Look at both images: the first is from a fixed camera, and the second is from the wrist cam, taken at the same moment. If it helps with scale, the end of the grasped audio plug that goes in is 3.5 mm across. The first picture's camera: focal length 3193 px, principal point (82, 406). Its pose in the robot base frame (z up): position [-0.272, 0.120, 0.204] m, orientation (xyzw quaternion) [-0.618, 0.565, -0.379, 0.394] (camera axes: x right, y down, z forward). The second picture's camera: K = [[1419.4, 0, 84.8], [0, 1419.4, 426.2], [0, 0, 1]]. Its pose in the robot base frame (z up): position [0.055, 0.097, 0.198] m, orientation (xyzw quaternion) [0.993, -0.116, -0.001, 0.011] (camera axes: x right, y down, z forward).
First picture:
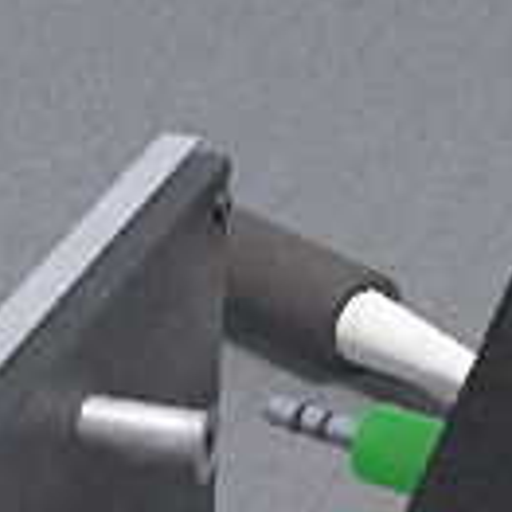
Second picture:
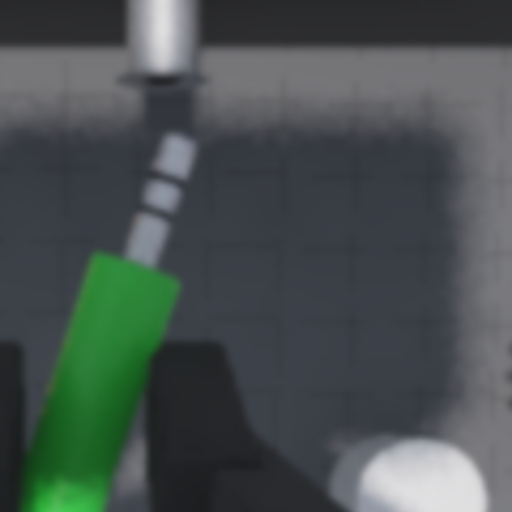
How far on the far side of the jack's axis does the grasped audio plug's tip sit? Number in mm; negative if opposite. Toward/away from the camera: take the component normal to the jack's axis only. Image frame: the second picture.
-4.7
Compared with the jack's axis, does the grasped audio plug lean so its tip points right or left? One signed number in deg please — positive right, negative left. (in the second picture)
18.7
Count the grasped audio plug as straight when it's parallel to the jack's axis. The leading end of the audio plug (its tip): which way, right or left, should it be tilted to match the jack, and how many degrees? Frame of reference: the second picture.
Left, 18.7°
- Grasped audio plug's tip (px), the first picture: (269, 409)
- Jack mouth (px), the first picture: (208, 444)
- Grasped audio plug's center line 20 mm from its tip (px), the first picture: (417, 456)
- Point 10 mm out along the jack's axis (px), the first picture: (291, 456)
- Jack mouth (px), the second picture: (162, 80)
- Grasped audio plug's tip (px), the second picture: (181, 136)
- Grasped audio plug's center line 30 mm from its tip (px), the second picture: (86, 418)
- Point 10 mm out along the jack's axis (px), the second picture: (162, 176)
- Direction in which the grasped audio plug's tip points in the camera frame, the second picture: [0.32, -0.95, -0.03]
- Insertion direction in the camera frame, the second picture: [0.00, -1.00, -0.02]
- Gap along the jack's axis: 6.7 mm
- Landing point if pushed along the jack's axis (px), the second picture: (181, 69)
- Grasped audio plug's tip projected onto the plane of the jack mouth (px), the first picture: (214, 400)
